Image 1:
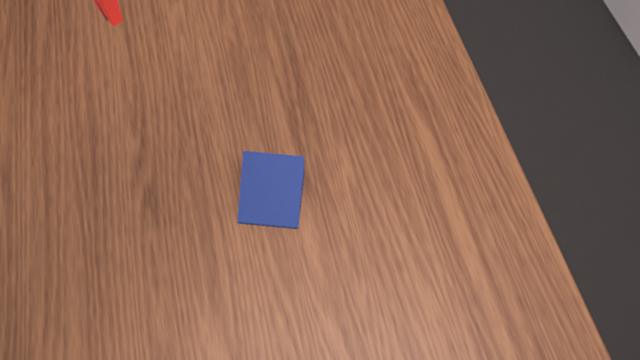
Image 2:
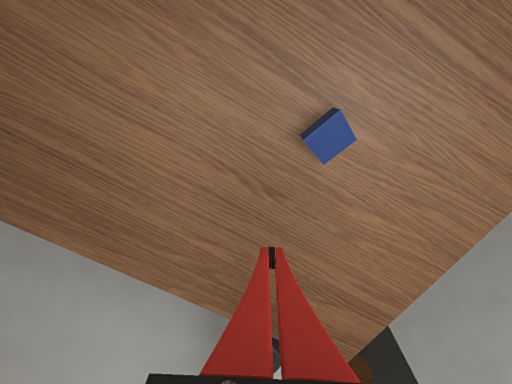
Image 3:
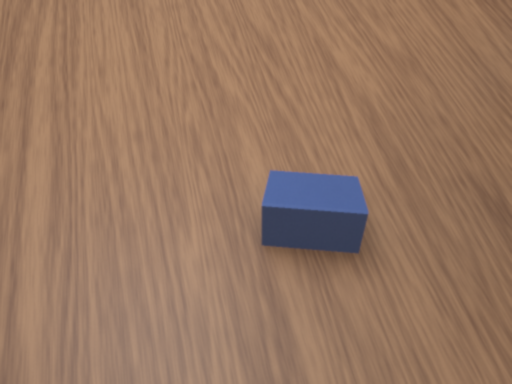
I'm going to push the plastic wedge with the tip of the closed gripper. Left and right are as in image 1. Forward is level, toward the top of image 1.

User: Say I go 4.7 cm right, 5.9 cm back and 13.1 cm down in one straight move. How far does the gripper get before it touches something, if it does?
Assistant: All the way
